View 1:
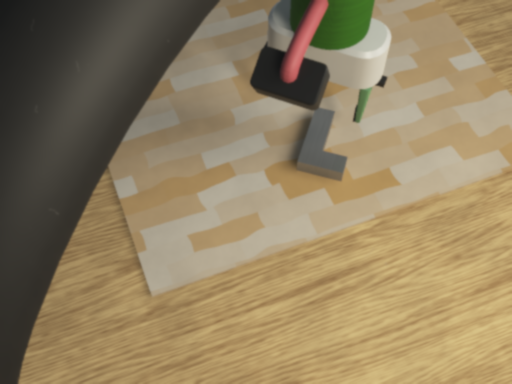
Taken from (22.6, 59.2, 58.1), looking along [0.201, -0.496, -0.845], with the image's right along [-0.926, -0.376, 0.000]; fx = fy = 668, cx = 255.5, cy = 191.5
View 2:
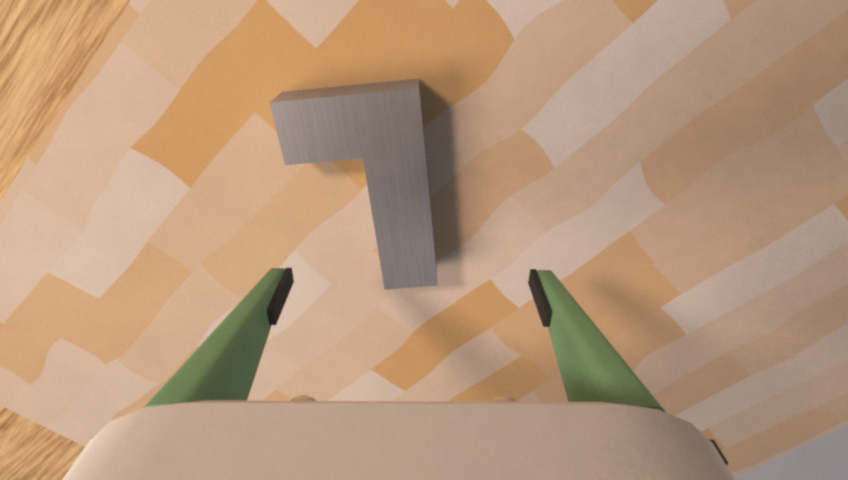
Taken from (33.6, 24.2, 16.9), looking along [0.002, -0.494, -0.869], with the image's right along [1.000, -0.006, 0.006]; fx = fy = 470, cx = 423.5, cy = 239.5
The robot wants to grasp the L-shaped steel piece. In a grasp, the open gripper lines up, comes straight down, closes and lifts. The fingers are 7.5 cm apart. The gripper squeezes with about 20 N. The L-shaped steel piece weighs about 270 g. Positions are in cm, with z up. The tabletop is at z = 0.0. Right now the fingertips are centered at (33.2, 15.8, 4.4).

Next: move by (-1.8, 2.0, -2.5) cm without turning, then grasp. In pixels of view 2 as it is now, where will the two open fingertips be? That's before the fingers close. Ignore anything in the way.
(248, 184) and (467, 186)

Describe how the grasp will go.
The fingers miss it, and close on air.

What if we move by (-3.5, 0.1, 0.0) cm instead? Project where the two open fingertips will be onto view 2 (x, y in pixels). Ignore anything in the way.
(182, 272) and (419, 273)

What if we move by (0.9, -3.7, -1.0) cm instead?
(337, 341) and (536, 342)

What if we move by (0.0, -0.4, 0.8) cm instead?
(289, 299) and (532, 301)
